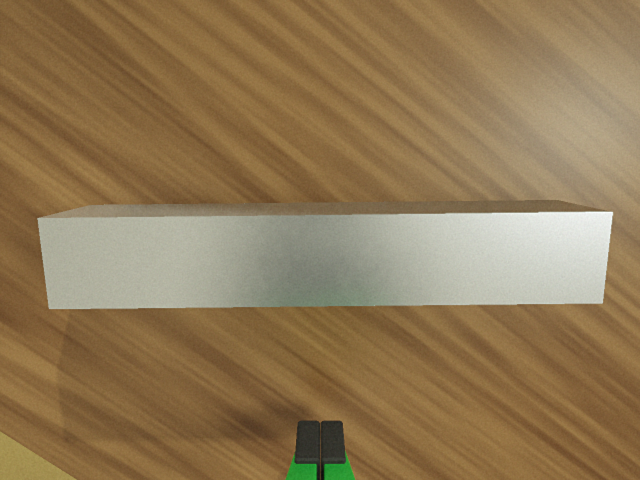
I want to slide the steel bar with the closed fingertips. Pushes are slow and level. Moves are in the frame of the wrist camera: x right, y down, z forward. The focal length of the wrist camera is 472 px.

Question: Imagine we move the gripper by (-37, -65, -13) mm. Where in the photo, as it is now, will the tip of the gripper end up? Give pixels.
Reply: (180, 207)

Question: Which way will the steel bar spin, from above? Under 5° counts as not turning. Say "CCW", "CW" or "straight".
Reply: CW
